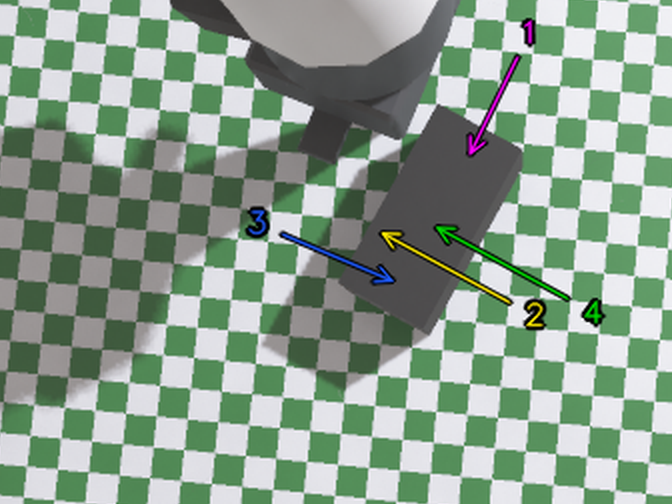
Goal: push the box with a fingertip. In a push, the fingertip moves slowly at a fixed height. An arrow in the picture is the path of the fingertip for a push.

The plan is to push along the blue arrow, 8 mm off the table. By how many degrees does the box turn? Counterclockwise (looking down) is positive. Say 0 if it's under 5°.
21
